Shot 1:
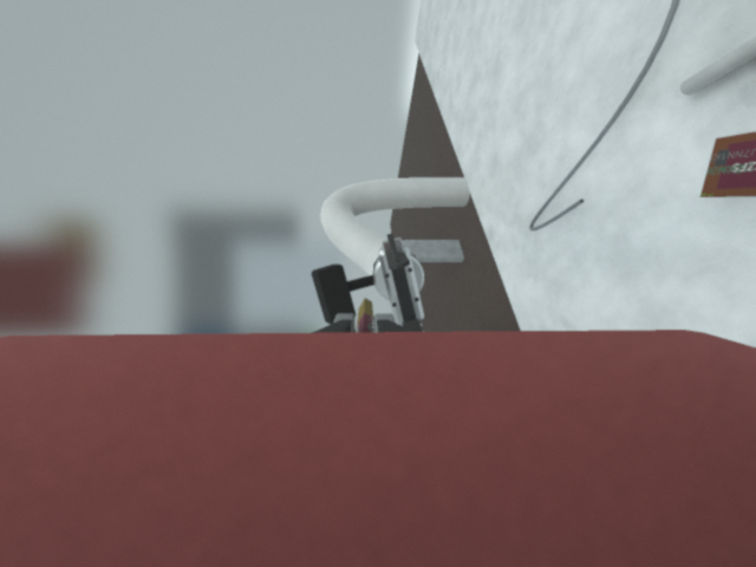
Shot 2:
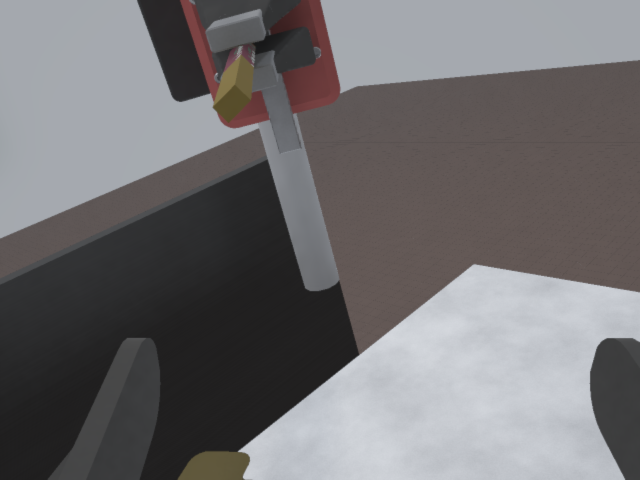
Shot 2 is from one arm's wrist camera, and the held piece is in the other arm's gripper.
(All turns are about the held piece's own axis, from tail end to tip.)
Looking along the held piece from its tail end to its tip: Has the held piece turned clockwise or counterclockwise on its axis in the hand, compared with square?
clockwise
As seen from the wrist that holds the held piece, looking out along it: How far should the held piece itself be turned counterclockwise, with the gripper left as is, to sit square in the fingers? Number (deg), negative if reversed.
+29
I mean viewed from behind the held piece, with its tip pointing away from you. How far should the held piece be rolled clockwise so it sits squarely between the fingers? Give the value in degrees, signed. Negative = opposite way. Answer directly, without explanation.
-29
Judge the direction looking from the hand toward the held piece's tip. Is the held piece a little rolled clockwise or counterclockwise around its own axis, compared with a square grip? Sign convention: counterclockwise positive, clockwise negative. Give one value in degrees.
-29
